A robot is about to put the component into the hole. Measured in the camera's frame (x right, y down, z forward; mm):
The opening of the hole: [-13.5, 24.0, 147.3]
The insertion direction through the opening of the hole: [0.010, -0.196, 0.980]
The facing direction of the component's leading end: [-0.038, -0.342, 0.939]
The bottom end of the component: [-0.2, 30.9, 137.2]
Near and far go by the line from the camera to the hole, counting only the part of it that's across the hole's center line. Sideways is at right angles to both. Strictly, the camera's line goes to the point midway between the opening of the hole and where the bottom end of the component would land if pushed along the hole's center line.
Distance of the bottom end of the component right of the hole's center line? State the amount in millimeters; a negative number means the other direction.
+13.9
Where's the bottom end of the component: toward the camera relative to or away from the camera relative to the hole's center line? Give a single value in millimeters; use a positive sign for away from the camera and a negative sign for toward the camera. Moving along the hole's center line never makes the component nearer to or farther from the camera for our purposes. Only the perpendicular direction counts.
+2.8
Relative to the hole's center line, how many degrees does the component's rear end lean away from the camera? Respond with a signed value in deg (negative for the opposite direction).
+8
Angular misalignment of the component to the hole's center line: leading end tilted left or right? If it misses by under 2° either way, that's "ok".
left
